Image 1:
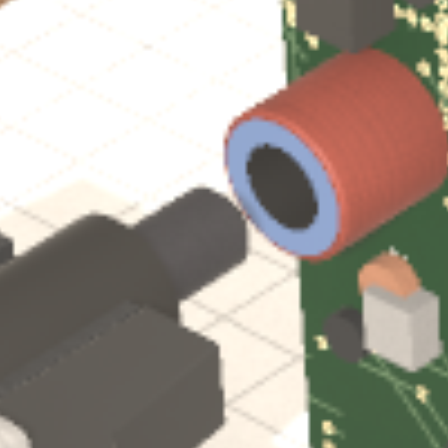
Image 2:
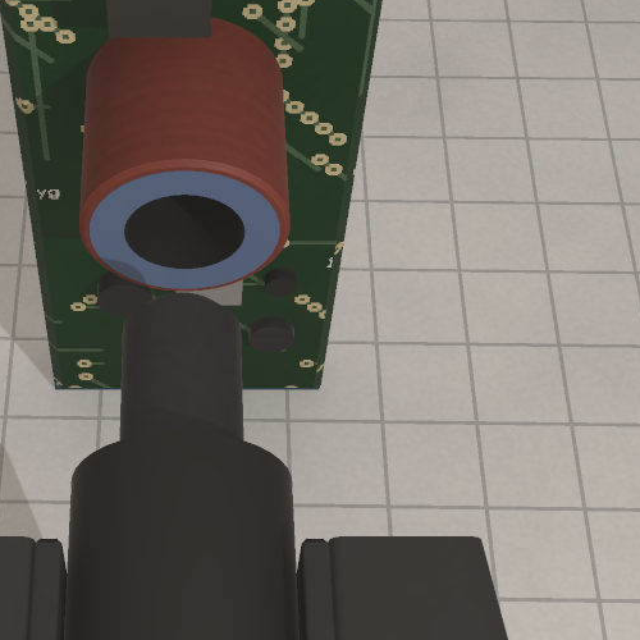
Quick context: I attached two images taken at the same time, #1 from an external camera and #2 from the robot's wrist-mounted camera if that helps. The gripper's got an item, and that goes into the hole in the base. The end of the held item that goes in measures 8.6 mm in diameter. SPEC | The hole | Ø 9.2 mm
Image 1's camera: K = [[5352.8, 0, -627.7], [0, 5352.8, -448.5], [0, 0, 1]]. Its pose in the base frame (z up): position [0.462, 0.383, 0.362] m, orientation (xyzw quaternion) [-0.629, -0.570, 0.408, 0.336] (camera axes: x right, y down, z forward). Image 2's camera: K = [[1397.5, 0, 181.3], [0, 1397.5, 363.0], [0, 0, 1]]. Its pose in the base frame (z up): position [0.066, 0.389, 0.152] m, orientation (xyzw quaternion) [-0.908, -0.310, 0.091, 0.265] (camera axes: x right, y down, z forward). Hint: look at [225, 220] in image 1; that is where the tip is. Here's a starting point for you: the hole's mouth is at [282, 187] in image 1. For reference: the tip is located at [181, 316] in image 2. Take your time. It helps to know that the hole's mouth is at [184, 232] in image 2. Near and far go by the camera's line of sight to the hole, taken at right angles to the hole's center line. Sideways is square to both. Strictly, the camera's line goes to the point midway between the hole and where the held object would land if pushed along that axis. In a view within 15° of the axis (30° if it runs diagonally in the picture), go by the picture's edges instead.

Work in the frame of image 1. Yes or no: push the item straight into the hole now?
Yes. It's lined up and straight, so slide it straight in.
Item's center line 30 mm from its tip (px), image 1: [2, 361]
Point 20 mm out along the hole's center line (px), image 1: [137, 278]
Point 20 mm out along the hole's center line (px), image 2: [184, 464]
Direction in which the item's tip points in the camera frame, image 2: [0.00, -0.84, 0.54]
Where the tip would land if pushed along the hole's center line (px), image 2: [181, 232]
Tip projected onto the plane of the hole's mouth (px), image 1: [280, 185]
